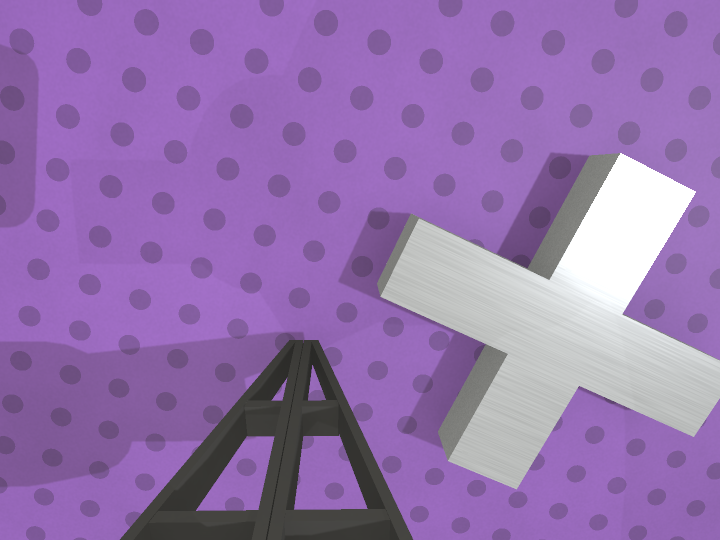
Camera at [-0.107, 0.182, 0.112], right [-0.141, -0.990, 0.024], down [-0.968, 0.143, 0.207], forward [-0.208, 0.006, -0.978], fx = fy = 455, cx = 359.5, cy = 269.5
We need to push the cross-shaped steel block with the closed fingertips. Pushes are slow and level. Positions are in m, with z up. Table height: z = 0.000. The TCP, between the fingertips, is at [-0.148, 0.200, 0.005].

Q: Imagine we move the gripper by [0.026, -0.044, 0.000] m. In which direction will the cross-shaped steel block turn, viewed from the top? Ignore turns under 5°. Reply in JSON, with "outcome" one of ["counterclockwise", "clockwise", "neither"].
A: {"outcome": "clockwise"}

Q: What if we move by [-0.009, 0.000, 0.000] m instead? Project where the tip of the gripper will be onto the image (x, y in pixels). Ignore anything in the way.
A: [310, 383]

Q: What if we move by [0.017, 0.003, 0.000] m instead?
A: [278, 286]
